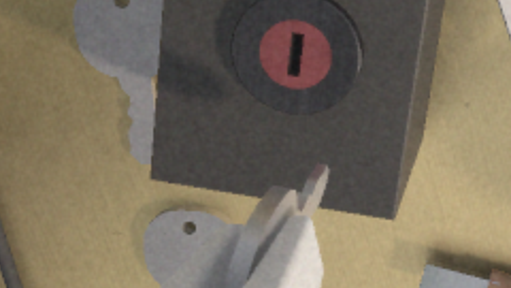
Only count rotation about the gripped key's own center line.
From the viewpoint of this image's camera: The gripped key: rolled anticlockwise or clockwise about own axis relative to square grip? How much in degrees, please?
21° clockwise
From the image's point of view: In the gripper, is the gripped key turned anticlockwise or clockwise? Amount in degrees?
21° clockwise
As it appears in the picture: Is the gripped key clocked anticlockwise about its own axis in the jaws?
No
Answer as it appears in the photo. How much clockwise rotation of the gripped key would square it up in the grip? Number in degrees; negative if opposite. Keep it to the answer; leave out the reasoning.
-21
